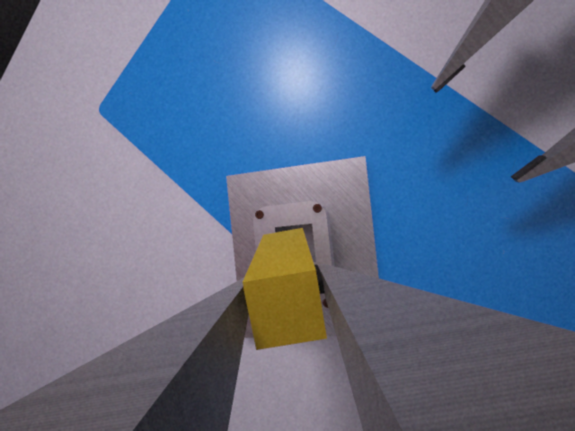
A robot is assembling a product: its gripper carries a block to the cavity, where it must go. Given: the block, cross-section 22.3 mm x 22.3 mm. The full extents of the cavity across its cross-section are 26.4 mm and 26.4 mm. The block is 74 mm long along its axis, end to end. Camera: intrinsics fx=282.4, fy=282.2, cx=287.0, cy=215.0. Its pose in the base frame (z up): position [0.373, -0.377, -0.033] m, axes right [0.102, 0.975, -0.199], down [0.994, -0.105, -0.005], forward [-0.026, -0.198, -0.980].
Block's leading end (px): [286, 250]
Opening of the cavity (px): [295, 244]
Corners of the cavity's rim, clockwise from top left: [274, 227], [312, 223], [316, 262], [278, 264]
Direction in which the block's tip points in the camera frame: [0.00, -0.13, 0.99]
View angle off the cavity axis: 11.4°
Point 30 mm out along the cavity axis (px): [286, 249]

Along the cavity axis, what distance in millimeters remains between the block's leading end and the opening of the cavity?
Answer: Hard to tell from nearly end-on: about 32 to 53 mm. A side view would settle it.
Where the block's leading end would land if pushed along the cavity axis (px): [297, 244]

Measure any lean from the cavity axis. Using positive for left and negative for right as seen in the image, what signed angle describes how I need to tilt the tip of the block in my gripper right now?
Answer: -11.4°

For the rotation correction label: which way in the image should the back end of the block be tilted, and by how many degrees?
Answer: Left, 11.4°

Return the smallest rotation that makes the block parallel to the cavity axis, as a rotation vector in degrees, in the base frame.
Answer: [11, -9, 0]

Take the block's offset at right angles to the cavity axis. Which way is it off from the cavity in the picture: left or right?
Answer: Right

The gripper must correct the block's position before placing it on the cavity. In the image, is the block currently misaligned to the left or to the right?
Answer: To the right

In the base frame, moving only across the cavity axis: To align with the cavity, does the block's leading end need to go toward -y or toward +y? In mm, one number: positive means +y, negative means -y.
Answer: -1.4

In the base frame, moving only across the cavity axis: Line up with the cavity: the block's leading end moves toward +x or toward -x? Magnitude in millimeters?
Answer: 0.1 mm -x

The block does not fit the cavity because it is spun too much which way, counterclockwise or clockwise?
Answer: counterclockwise

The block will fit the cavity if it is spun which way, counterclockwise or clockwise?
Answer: clockwise

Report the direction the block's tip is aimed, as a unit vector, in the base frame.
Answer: [-0.15, -0.18, -0.97]

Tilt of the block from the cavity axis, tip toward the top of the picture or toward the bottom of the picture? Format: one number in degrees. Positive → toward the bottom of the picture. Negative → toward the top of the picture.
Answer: -7.5

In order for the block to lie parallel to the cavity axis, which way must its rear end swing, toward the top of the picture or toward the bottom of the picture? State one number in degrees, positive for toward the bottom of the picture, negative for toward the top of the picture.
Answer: -7.5
